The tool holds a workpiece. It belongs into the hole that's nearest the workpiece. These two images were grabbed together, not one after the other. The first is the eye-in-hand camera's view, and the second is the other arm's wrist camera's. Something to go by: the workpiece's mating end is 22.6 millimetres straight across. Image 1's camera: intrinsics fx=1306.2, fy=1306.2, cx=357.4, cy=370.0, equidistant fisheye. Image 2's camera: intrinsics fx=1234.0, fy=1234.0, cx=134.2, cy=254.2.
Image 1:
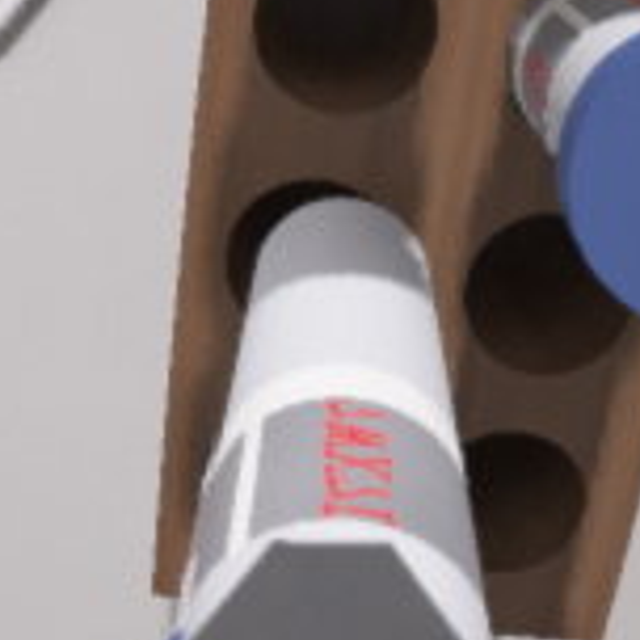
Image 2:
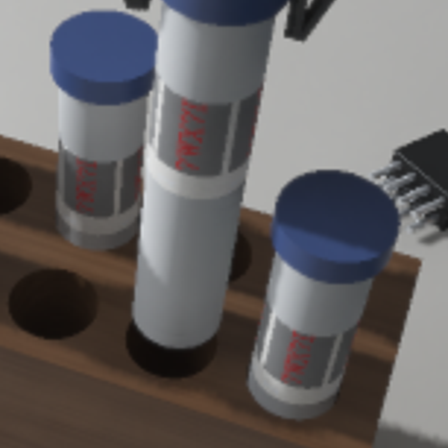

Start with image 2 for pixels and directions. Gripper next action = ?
Move the workpiece 4.0 mm nearer to the camera. Then slide it straight in.
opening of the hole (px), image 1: (312, 264)
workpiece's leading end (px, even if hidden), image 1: (342, 279)
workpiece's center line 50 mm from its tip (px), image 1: (339, 450)
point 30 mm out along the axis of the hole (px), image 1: (305, 346)
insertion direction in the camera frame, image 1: [-0.01, -0.39, 0.92]
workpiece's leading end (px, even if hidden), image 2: (176, 314)
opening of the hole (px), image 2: (171, 340)
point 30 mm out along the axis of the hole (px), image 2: (181, 266)
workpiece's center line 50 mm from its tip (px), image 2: (195, 179)
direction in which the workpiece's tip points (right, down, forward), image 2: [-0.06, 0.65, 0.76]
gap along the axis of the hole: 6.0 mm
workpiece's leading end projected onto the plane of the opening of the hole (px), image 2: (174, 328)
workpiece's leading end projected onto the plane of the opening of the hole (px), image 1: (342, 265)
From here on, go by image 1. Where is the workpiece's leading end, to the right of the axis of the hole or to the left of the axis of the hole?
right
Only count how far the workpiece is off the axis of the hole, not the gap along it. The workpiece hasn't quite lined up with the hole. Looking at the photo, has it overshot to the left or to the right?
It has overshot to the right.
